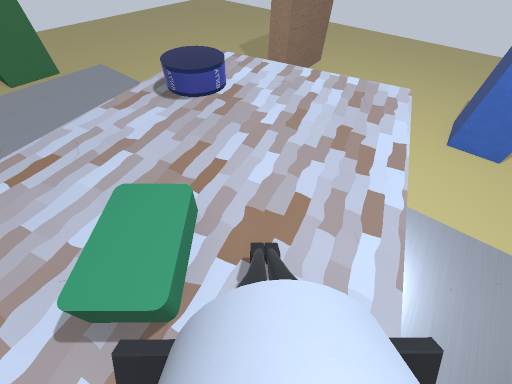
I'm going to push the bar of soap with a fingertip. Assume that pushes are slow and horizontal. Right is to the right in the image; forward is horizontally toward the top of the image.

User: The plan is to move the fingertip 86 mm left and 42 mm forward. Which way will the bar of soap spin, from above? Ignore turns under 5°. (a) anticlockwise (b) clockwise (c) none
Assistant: a
